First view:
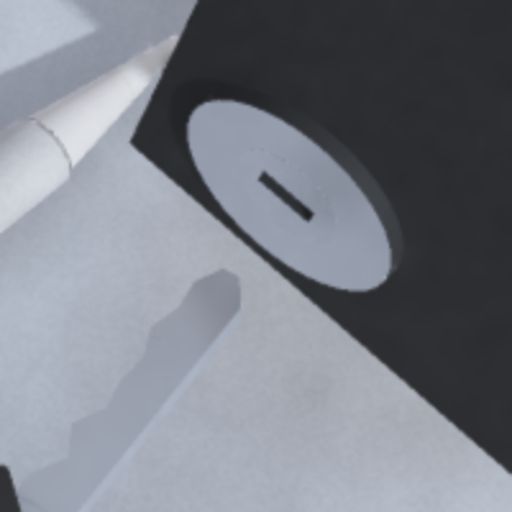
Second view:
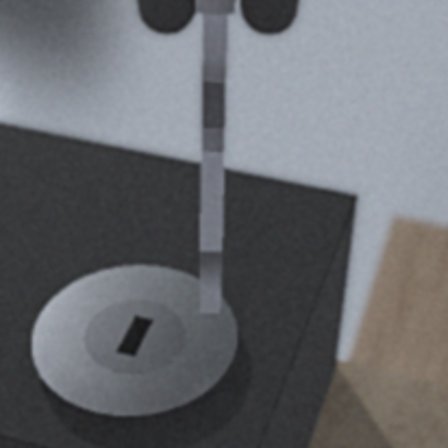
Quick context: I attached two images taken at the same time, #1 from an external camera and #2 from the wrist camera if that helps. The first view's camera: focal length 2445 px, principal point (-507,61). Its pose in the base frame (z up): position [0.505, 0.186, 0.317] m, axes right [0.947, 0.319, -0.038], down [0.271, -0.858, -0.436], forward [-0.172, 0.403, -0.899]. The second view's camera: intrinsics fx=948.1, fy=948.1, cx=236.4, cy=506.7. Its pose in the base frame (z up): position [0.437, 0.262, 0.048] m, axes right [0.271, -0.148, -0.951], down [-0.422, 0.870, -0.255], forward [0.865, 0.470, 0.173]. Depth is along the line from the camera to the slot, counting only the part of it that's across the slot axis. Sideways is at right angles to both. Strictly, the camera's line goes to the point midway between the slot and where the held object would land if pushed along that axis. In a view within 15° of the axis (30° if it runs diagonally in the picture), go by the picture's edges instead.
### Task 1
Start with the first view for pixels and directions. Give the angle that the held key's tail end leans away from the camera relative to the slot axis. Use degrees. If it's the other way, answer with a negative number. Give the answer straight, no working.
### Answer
0
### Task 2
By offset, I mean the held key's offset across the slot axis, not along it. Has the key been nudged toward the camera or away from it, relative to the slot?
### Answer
Away from it
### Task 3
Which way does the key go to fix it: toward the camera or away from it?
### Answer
Toward the camera, 9.3 mm.
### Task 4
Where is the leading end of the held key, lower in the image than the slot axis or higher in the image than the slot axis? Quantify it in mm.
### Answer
lower, 2.0 mm
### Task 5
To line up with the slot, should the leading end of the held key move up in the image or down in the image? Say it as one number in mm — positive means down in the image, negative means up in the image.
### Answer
-2.0
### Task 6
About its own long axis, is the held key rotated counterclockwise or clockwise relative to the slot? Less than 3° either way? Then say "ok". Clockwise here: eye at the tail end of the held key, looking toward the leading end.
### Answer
counterclockwise
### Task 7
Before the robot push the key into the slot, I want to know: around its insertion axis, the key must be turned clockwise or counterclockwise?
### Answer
Clockwise
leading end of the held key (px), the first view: (231,278)
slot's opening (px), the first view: (286,196)
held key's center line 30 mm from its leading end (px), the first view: (60,490)
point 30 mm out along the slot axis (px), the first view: (87,390)
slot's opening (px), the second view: (135,336)
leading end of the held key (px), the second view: (209,307)
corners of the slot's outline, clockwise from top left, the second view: (135,315), (154,319), (134,357), (115,352)
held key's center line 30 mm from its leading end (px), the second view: (214,43)
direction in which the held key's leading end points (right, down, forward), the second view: [-0.04, 0.63, 0.77]
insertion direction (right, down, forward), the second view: [0.00, 0.56, 0.83]
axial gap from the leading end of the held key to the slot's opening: 6.5 mm
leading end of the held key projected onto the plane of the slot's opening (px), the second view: (211,346)
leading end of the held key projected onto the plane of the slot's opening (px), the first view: (272,238)
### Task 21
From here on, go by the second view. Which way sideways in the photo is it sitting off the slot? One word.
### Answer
right
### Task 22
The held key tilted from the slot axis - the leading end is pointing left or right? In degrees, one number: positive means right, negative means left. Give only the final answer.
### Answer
-3
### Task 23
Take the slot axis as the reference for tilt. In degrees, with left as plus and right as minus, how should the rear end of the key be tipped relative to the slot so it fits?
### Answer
+3°
